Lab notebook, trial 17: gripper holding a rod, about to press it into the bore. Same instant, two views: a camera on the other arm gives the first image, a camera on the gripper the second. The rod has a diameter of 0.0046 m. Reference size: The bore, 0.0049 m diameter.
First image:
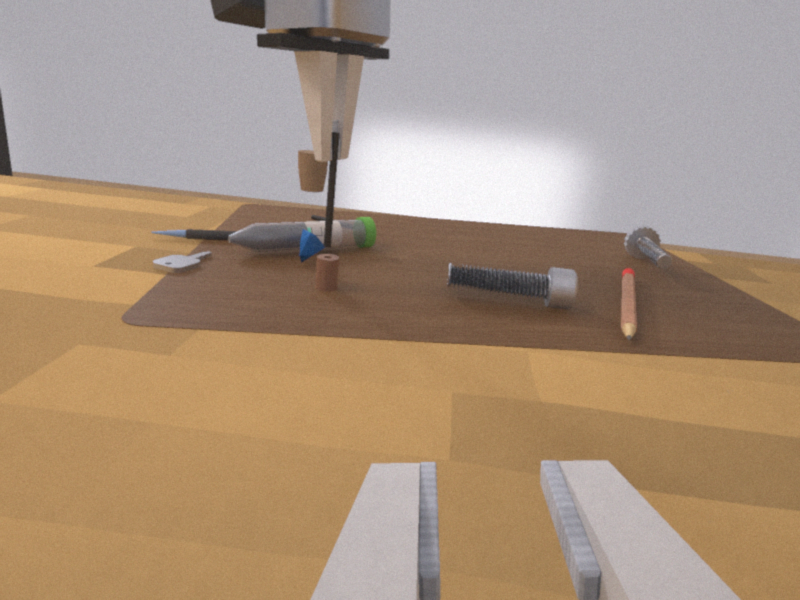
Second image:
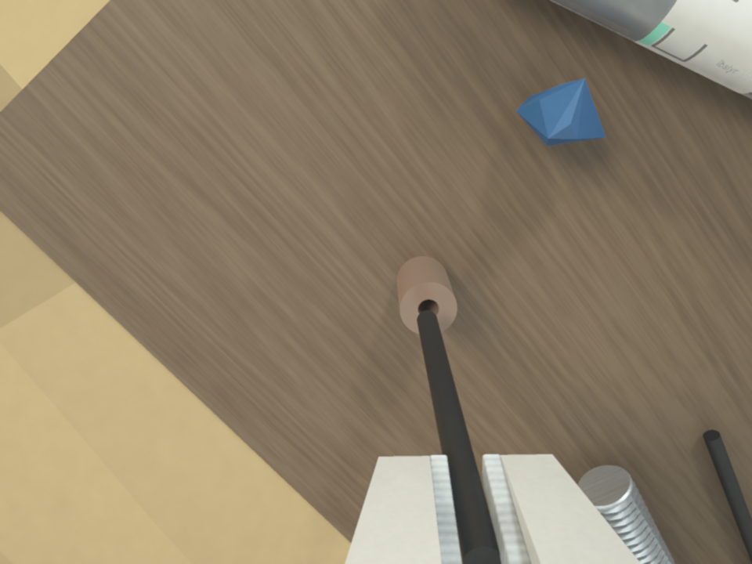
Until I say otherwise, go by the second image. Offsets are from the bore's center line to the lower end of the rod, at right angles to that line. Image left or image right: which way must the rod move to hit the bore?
Image right
